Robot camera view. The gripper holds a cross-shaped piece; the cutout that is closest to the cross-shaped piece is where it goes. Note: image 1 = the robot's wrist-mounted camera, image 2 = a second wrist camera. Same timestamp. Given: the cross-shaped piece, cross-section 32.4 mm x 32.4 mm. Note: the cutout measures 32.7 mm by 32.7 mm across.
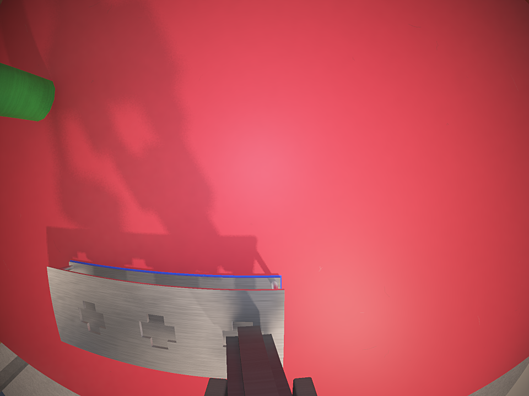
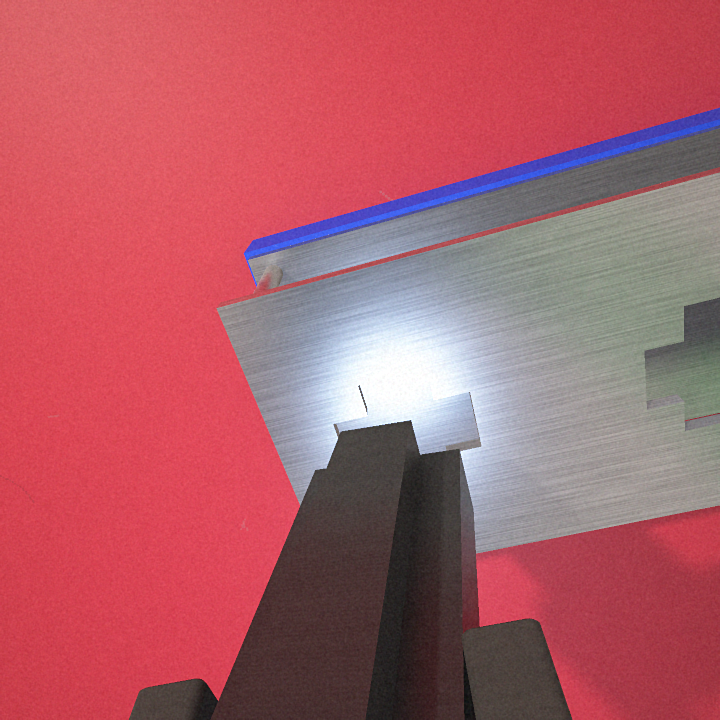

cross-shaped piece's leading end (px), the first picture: (249, 343)
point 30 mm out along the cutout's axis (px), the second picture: (420, 525)
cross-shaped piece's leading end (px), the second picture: (393, 489)
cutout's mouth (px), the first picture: (243, 339)
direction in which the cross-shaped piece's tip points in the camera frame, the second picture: [0.16, -0.38, 0.91]
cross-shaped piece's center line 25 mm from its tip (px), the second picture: (379, 571)
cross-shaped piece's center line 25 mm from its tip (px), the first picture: (252, 365)
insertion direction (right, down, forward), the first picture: [-0.02, 0.07, 1.00]
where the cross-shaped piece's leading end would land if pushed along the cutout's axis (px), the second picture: (390, 453)

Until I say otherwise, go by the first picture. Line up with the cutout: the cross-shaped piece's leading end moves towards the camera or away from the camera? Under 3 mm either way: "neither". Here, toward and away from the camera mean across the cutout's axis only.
away

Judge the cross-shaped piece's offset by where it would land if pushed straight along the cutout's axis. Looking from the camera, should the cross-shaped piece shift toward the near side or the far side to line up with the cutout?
Far side
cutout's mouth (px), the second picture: (408, 435)

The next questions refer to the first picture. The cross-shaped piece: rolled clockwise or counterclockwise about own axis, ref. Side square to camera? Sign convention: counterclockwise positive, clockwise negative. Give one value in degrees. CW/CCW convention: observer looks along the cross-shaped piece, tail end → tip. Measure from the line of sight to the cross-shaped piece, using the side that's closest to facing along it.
-6

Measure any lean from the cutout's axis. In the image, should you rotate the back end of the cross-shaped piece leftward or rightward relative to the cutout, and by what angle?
Leftward, 8°

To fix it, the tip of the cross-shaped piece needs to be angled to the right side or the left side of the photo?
It needs to be angled to the right side.
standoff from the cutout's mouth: 13.1 mm
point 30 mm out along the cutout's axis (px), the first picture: (240, 360)
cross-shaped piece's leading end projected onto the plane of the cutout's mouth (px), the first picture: (249, 335)

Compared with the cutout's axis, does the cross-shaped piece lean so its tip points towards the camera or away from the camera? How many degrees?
6° towards

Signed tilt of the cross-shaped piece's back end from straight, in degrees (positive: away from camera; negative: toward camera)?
+6°
